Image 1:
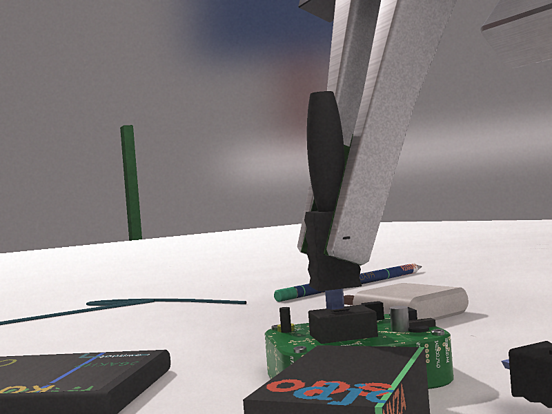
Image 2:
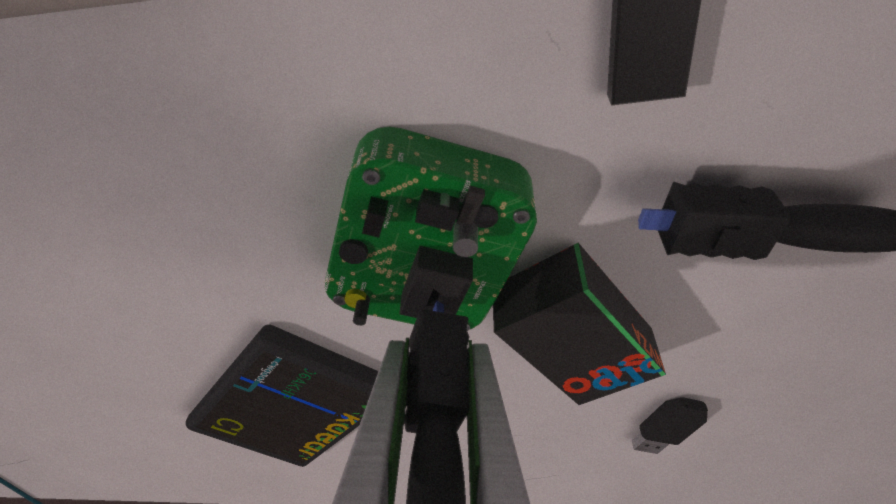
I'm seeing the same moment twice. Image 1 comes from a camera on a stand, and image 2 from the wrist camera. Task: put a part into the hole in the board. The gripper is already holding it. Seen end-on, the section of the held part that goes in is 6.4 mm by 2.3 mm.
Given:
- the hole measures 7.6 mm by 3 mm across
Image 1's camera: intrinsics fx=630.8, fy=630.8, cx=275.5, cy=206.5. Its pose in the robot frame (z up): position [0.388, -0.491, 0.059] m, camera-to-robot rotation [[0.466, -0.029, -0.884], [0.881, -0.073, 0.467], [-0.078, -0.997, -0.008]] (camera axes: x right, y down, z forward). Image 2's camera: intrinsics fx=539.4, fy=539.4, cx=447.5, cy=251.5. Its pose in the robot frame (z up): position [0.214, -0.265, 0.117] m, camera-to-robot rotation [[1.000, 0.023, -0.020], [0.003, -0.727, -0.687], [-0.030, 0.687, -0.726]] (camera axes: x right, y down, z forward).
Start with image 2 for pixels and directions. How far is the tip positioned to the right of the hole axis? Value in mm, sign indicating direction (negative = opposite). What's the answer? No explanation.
1
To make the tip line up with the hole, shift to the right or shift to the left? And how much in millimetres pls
1 mm left
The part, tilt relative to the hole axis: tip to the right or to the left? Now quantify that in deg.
2° left
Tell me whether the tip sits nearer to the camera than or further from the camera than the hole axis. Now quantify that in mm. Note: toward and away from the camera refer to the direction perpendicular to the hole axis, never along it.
2 mm further
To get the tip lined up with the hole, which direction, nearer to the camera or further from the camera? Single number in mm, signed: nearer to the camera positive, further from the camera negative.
2
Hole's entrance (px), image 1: (341, 310)
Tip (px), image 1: (336, 308)
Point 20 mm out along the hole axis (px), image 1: (336, 252)
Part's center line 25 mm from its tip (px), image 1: (331, 234)
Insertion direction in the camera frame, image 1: [0.08, 1.00, 0.01]
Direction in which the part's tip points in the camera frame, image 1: [0.07, 1.00, 0.05]
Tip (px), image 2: (437, 308)
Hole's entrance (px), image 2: (434, 298)
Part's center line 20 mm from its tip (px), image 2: (437, 371)
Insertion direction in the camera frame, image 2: [0.03, -0.69, 0.73]
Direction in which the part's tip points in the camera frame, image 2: [-0.01, -0.70, 0.72]
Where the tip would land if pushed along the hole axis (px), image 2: (438, 304)
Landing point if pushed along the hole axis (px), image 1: (336, 311)
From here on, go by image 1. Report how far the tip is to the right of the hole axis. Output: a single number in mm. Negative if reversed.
-2
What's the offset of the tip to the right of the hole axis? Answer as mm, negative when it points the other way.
-2
